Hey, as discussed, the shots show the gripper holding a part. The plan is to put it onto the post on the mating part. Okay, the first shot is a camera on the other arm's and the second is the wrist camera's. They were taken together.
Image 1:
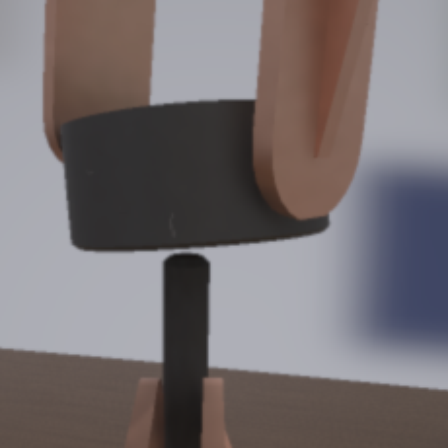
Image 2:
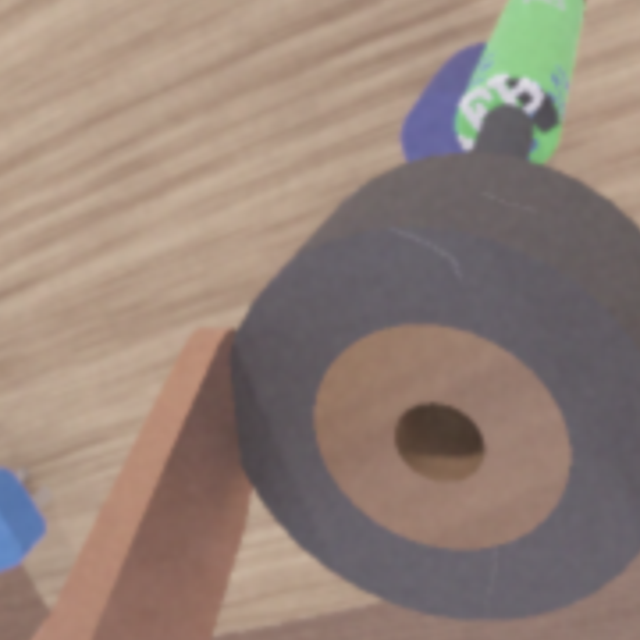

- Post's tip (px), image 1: (186, 255)
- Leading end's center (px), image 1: (200, 235)
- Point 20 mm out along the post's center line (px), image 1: (187, 131)
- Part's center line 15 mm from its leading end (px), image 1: (193, 138)
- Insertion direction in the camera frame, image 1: [-0.02, 0.92, 0.39]
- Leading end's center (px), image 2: (489, 341)
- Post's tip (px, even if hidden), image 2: (451, 306)
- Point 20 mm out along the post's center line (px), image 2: (419, 413)
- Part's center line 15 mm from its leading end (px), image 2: (449, 422)
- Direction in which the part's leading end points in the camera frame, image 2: [0.20, -0.50, 0.84]
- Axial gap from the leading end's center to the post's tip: 4.1 mm
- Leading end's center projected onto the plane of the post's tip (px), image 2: (494, 321)
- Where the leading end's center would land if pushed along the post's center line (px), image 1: (200, 261)
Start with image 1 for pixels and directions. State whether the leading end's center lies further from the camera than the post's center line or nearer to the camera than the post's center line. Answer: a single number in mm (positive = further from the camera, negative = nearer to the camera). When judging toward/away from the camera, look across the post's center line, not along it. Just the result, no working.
-4.0
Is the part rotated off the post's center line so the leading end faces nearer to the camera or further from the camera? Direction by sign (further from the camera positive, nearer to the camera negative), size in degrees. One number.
-5
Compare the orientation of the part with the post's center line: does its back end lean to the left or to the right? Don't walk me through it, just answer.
Left
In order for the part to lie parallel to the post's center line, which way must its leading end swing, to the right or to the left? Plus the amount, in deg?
Left, 5 degrees
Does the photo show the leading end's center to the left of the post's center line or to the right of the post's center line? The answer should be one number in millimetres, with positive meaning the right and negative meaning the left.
2.2
